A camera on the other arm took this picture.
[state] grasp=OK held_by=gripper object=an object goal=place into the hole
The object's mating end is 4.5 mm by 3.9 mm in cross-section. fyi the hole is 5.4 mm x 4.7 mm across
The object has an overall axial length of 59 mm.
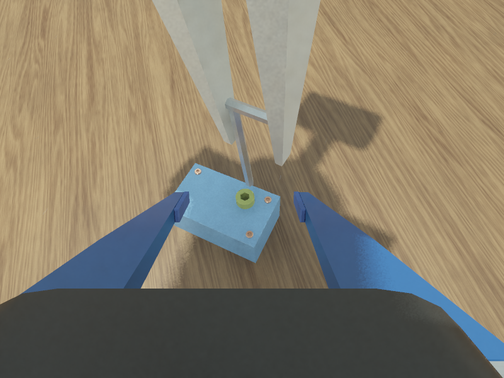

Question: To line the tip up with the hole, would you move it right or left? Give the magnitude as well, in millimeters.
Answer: 3 mm left

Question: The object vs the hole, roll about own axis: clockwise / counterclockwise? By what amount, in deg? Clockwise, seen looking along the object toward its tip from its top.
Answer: Can't tell exactly from this view: probably between 28° clockwise and 6° counterclockwise. A closer look or another angle would help.

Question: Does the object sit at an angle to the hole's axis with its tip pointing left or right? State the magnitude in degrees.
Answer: 4° right

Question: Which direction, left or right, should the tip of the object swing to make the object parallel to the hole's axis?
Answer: Left

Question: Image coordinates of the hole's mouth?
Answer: (244, 196)

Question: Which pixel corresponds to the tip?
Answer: (249, 183)

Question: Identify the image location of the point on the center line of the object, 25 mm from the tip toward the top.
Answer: (243, 154)

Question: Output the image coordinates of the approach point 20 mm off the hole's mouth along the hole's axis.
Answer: (242, 176)

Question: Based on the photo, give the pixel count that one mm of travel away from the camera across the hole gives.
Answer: 1.5

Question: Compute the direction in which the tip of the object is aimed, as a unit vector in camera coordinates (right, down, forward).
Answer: [0.11, 0.52, 0.85]

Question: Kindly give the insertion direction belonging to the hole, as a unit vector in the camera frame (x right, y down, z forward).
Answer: [0.04, 0.52, 0.85]

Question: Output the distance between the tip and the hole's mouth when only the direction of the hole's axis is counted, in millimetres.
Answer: 14

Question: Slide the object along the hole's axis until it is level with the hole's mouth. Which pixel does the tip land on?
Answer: (251, 196)
